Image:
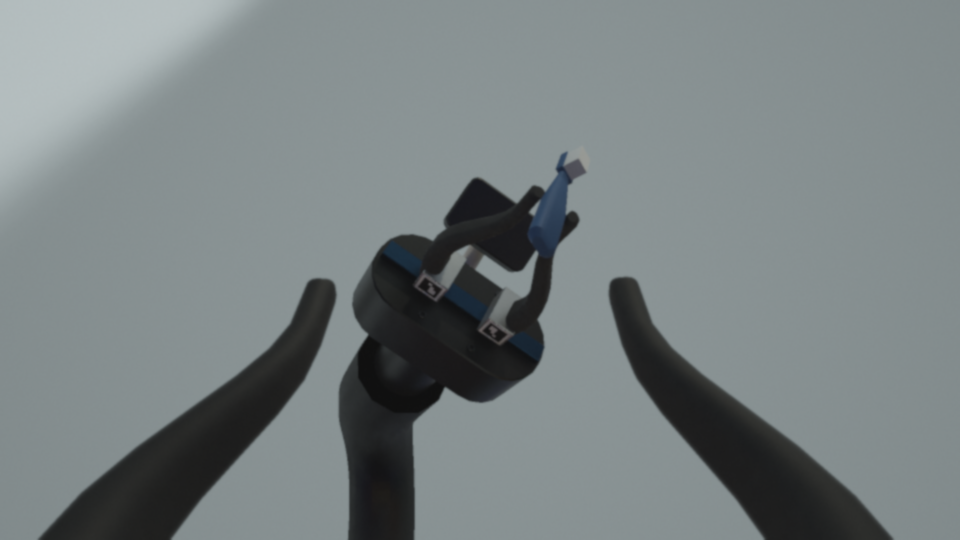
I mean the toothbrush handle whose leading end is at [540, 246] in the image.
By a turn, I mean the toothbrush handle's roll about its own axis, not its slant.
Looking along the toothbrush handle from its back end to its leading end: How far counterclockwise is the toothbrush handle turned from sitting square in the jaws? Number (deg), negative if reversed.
+24
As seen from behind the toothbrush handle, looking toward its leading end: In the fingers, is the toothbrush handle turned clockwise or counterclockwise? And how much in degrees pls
counterclockwise, 24°
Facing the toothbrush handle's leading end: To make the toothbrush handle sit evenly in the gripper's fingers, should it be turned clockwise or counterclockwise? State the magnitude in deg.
counterclockwise, 24°
